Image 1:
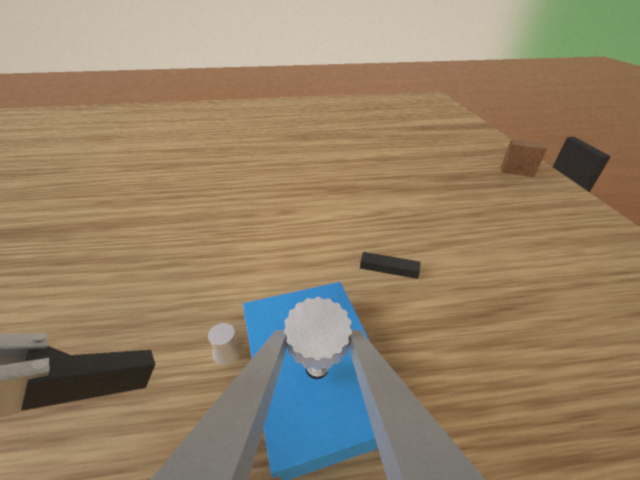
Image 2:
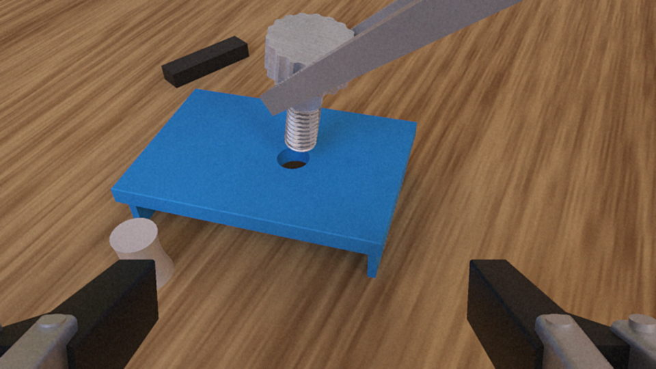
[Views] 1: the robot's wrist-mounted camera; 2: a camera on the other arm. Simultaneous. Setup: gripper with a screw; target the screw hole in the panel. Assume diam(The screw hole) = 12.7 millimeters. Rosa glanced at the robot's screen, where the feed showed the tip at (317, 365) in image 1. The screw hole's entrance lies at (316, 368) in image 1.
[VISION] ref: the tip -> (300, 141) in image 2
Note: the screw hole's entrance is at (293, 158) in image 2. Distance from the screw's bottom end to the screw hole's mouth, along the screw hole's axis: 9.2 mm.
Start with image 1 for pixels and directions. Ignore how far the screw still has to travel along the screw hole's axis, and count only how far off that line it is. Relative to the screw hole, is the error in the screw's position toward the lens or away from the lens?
Toward the lens
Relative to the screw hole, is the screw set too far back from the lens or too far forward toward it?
Too far forward toward the lens, 4 mm.
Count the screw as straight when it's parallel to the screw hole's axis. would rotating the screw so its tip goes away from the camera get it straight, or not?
no
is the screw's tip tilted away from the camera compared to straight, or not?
yes
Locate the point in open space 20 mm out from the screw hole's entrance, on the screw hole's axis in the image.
(316, 347)
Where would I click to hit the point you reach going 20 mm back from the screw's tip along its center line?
(317, 349)
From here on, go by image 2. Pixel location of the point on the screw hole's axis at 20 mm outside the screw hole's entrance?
(289, 115)
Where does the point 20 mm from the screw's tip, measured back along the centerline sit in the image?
(305, 99)
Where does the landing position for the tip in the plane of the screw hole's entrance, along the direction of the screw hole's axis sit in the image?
(301, 160)
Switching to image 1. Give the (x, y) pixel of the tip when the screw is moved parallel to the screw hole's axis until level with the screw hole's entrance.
(317, 374)
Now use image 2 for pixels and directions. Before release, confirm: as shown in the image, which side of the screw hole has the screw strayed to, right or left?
Right
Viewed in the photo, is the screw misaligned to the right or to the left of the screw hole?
Right
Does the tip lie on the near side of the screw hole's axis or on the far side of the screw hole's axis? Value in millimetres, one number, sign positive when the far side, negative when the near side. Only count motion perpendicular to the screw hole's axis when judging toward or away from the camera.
-2
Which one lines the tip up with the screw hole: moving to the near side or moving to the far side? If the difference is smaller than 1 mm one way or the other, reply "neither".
far side
